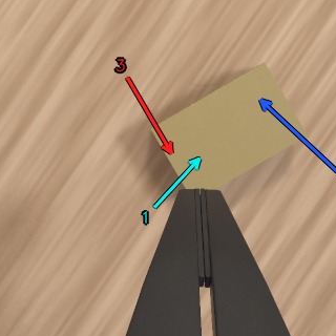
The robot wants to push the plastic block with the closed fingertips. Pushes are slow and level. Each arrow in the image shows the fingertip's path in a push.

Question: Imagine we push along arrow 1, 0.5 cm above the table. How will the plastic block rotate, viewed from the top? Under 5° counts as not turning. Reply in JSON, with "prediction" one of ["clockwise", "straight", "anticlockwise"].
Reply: {"prediction": "straight"}
